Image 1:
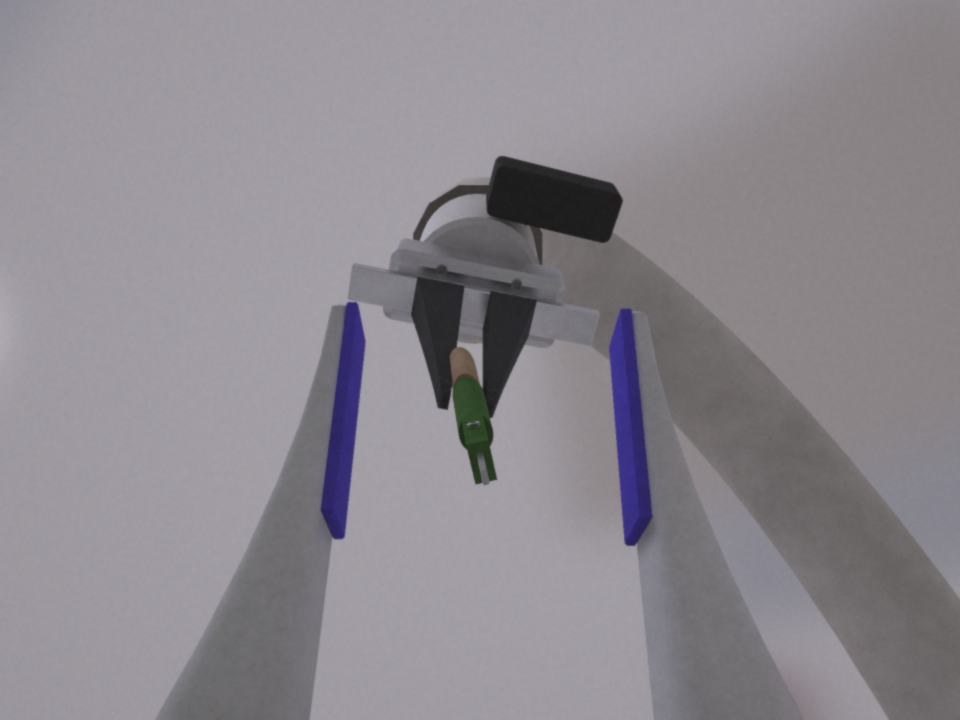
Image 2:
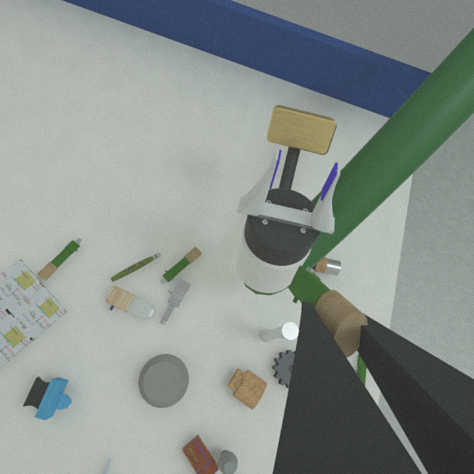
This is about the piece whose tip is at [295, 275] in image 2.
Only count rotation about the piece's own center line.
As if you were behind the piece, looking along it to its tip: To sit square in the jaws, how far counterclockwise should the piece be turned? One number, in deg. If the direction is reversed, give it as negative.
+23

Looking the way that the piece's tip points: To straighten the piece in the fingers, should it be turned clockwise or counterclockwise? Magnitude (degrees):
Counterclockwise, 23°

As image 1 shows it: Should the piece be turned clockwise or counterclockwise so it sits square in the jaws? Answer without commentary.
Clockwise

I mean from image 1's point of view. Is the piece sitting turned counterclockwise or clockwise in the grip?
Counterclockwise
